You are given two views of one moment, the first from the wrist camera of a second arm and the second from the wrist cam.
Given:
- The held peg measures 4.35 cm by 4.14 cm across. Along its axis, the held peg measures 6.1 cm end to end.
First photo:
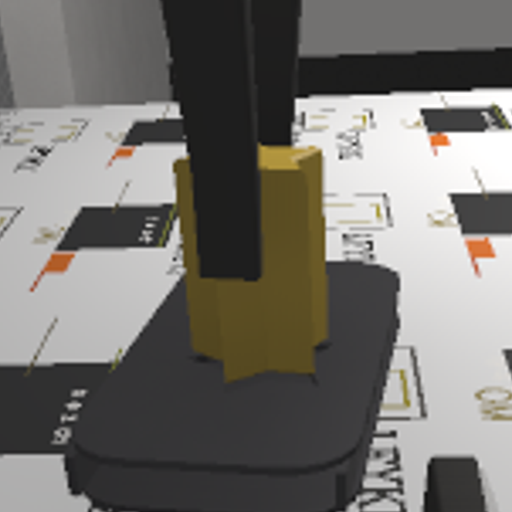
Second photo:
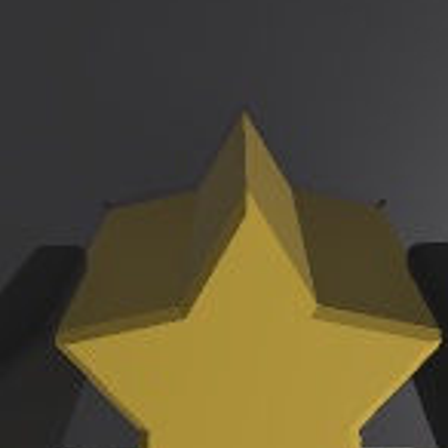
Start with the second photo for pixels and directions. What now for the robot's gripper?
It's lined up and straight, so push it straight in.
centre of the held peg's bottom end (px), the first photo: (263, 356)
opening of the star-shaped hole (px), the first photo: (263, 361)
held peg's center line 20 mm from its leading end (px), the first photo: (259, 295)
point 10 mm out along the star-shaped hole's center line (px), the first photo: (261, 331)
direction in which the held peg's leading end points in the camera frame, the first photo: [0.05, 0.83, 0.55]
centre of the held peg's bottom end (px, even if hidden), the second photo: (245, 249)
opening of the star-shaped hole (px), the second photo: (244, 246)
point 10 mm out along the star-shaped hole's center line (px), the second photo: (244, 263)
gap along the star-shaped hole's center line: 1.7 mm
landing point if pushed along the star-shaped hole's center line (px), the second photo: (245, 246)
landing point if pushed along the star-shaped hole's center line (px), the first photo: (263, 361)
